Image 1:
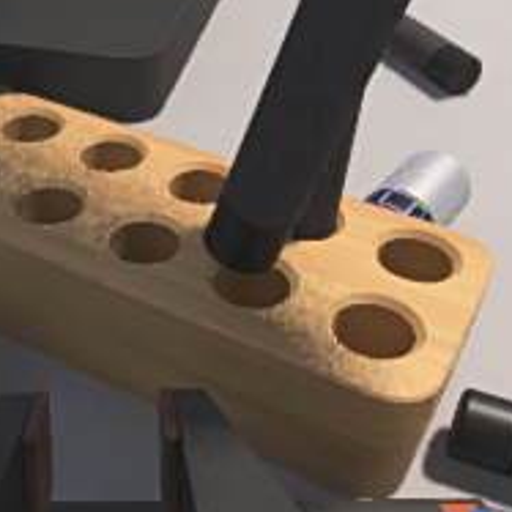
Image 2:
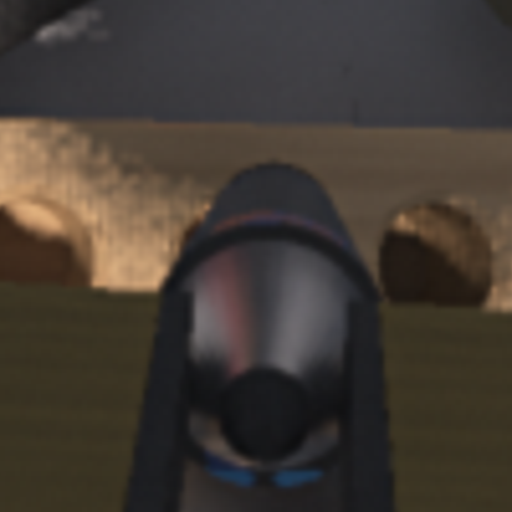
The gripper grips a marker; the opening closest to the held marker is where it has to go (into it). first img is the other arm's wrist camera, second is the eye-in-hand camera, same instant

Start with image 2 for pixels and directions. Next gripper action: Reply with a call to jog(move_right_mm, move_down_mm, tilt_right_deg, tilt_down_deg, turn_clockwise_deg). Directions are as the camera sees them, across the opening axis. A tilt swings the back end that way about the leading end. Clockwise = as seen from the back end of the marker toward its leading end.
jog(-2.3, 5.7, 14, -5, 0)
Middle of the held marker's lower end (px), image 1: (238, 250)
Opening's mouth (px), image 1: (252, 277)
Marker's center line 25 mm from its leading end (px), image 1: (277, 165)
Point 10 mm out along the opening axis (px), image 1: (256, 246)
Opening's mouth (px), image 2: (242, 264)
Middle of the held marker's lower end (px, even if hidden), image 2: (273, 226)
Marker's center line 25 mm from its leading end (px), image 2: (273, 240)
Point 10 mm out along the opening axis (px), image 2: (256, 265)
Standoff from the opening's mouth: 11.5 mm
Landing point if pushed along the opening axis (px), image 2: (256, 226)
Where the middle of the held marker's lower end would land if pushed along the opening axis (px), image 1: (234, 287)
